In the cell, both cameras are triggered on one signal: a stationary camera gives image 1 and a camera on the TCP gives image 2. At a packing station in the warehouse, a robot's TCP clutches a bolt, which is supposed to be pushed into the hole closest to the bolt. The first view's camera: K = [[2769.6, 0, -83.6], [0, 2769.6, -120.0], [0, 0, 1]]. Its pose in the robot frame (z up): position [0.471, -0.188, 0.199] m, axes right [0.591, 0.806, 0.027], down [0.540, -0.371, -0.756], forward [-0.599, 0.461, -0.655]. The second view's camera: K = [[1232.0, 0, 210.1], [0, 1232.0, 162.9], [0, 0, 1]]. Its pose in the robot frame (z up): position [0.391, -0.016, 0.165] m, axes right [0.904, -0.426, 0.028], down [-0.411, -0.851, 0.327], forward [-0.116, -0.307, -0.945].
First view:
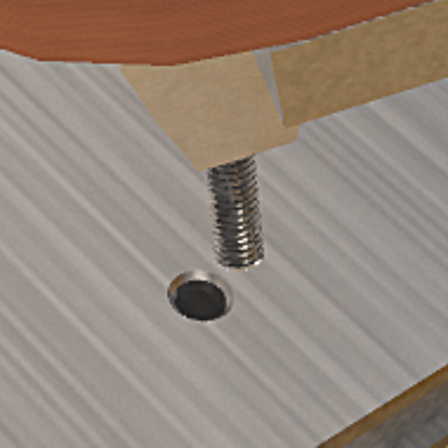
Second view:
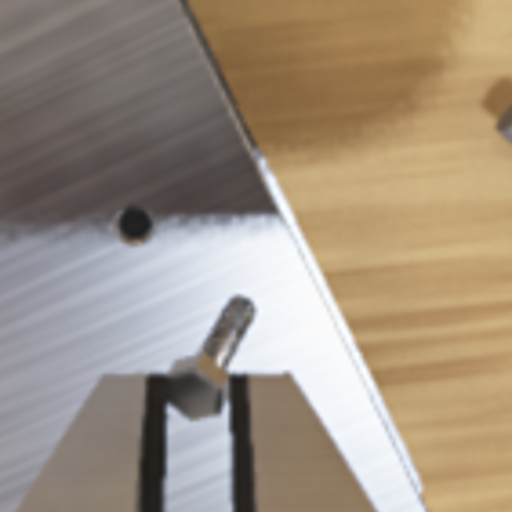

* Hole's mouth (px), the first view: x=200, y=295
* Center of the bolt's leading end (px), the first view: x=239, y=258
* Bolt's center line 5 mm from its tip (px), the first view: x=234, y=203
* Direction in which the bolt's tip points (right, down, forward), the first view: [0.13, 0.91, 0.39]
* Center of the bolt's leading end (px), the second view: x=242, y=307
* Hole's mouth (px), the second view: x=134, y=225
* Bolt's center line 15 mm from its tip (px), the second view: x=203, y=377
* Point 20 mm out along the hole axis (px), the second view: x=129, y=289
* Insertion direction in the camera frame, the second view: [-0.03, -0.33, 0.94]
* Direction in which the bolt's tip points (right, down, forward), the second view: [0.30, -0.40, 0.87]
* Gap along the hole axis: 20.3 mm
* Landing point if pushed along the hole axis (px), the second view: x=234, y=241
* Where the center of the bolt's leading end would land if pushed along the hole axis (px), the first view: x=215, y=418
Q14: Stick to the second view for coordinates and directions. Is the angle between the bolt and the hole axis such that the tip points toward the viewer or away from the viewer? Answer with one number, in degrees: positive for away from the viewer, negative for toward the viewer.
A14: -5
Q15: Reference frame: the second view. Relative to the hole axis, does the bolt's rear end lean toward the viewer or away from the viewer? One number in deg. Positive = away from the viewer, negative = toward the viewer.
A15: 5
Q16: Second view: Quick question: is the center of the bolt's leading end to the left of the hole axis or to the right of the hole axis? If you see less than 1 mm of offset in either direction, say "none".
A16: Right
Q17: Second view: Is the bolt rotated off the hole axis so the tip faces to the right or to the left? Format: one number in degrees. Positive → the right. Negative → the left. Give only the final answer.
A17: 19
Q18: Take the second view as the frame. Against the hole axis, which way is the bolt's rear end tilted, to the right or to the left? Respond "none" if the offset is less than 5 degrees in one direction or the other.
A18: Left
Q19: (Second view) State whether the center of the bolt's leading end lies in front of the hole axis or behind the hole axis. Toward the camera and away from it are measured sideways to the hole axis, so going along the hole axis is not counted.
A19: Behind
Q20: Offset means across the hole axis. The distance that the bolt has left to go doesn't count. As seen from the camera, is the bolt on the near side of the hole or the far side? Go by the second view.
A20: far
